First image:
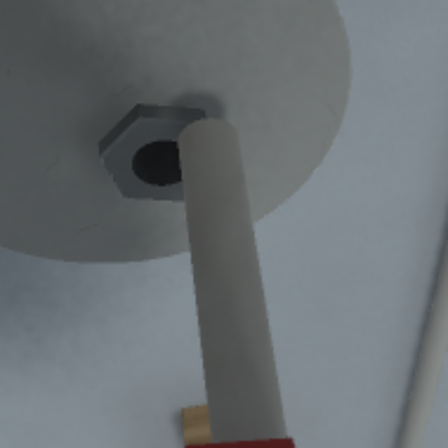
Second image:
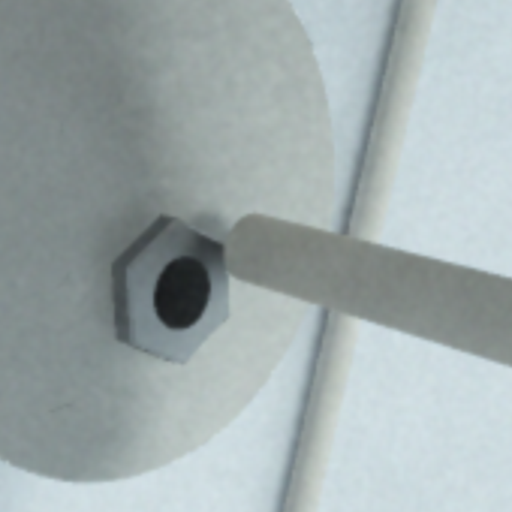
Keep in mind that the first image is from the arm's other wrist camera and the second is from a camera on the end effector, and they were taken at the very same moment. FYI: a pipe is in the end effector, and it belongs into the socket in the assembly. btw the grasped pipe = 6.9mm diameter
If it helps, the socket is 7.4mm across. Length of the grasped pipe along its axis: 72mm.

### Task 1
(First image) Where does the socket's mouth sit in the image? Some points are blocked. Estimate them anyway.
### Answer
(163, 163)
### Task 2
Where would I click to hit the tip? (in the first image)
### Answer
(208, 139)
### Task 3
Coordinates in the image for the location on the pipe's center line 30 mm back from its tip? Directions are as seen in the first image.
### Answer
(239, 367)
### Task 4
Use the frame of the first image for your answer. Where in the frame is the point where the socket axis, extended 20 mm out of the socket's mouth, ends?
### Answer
(175, 294)
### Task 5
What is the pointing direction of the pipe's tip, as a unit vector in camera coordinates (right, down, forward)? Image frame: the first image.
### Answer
[-0.12, -0.75, 0.65]
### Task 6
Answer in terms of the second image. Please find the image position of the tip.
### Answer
(250, 247)
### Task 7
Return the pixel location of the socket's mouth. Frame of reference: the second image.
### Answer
(182, 293)
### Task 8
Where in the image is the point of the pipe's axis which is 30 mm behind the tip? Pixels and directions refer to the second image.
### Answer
(504, 320)
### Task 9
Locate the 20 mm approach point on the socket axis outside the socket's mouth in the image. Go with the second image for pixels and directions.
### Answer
(334, 329)
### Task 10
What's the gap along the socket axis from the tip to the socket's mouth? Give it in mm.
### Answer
3 mm
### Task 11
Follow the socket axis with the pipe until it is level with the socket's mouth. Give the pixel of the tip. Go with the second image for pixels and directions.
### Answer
(231, 243)
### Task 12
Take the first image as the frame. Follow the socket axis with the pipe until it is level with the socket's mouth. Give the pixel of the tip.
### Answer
(206, 124)
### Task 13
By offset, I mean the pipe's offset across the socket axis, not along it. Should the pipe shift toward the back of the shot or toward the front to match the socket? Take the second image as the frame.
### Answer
Toward the front
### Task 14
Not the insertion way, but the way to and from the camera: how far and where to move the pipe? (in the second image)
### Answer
5 mm closer to the camera
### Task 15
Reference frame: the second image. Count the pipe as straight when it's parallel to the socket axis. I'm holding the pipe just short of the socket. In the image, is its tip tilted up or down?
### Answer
Up
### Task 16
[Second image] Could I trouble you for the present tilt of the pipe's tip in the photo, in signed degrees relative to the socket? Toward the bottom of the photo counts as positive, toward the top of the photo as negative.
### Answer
-4°
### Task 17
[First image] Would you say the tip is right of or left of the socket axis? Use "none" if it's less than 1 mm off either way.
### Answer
right
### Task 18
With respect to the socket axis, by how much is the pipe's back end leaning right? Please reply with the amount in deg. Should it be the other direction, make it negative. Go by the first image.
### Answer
0
